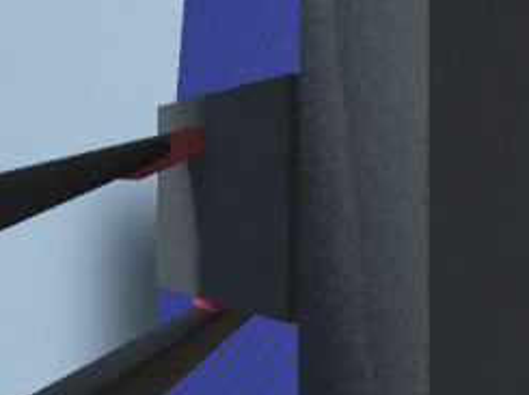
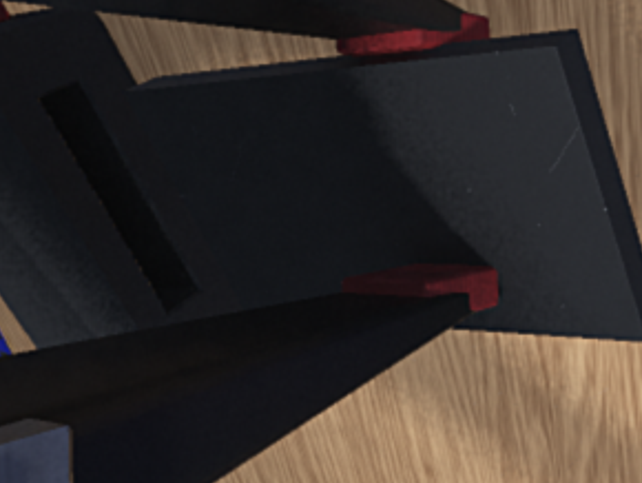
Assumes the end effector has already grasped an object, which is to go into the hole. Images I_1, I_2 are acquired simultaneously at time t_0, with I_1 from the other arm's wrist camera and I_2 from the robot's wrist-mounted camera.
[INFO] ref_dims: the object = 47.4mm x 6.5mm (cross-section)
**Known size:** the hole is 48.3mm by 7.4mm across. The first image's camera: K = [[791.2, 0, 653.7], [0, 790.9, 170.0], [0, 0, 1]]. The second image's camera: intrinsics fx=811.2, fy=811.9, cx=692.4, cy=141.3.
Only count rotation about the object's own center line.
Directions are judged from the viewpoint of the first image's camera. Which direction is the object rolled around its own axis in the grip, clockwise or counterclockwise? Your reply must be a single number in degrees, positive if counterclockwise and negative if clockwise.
-27.4
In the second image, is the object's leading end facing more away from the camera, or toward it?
Away
